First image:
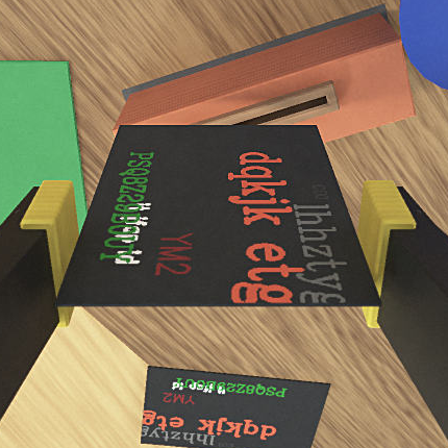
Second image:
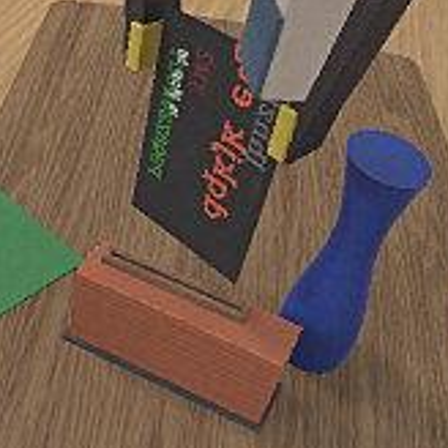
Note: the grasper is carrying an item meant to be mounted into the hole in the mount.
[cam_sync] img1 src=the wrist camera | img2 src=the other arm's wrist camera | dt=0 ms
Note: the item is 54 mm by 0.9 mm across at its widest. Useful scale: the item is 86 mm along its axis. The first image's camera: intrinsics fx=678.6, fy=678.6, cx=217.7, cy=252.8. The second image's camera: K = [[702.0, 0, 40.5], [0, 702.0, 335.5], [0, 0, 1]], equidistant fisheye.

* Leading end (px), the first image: (218, 126)
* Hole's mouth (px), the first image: (235, 128)
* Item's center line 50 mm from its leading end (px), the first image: (218, 207)
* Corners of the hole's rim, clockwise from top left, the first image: (146, 151), (325, 96), (327, 103), (149, 158)
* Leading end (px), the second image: (181, 242)
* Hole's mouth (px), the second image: (175, 279)
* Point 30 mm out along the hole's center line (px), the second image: (189, 218)
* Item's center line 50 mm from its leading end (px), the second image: (209, 133)
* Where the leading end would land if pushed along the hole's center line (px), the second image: (176, 267)
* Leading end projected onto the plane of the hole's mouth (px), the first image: (219, 111)

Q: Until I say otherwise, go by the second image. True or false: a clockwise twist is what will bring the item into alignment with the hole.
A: False

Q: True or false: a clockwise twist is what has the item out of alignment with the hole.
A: True

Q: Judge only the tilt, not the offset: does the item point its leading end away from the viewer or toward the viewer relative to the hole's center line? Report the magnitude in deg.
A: Away, 1.0 degrees

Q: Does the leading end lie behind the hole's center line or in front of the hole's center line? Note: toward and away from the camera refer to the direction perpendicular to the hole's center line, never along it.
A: Behind

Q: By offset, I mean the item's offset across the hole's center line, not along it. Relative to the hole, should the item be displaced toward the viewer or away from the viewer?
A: Toward the viewer

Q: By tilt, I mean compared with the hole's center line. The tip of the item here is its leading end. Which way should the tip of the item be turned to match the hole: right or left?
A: Right
